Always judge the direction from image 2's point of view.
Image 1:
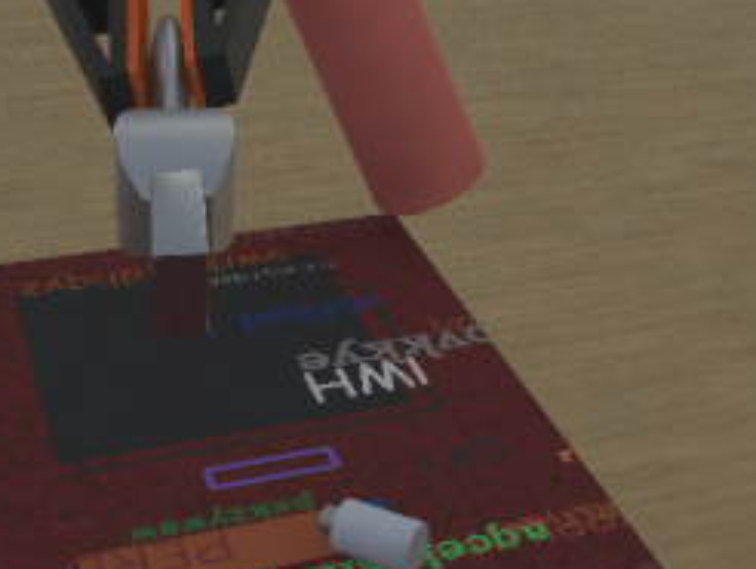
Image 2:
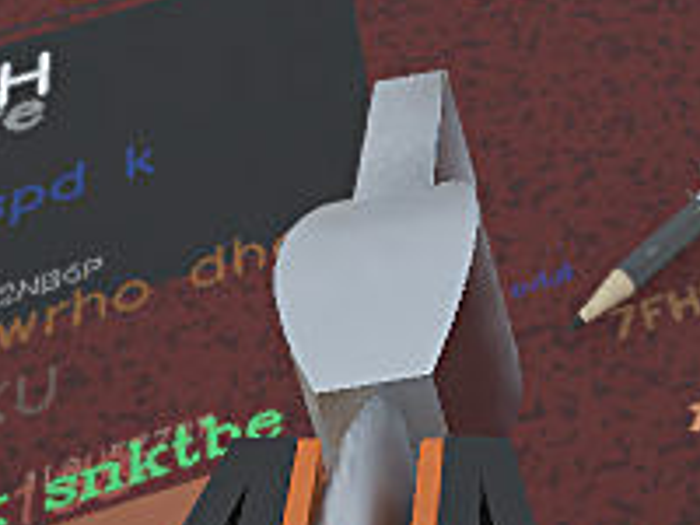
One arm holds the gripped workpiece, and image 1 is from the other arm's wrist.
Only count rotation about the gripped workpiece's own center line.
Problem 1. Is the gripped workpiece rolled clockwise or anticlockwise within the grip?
anticlockwise
